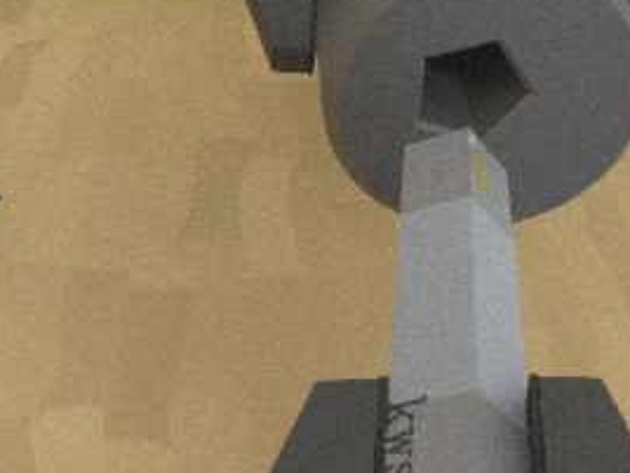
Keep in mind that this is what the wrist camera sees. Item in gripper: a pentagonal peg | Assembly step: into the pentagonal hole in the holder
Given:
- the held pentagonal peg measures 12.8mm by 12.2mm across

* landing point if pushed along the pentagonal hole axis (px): [436, 125]
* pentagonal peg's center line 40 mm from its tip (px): [453, 427]
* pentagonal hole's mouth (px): [471, 93]
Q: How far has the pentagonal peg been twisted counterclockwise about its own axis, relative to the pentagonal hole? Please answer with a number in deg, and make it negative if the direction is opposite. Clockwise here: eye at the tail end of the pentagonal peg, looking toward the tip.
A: 8
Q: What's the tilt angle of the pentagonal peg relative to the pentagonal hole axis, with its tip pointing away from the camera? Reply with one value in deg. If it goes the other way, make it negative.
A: 4
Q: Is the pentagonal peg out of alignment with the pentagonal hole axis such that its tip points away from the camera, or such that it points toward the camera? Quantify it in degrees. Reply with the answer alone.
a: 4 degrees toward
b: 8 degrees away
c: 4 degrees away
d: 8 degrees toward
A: c
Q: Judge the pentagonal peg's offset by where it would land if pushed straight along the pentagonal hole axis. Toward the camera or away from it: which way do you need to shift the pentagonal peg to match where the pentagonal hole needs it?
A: Toward
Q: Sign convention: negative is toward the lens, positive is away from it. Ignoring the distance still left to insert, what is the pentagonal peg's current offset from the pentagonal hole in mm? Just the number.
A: 3.0
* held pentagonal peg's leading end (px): [451, 171]
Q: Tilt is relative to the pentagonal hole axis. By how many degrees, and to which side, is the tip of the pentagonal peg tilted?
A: 9° to the right
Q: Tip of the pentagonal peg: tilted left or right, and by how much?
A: Right by 9°
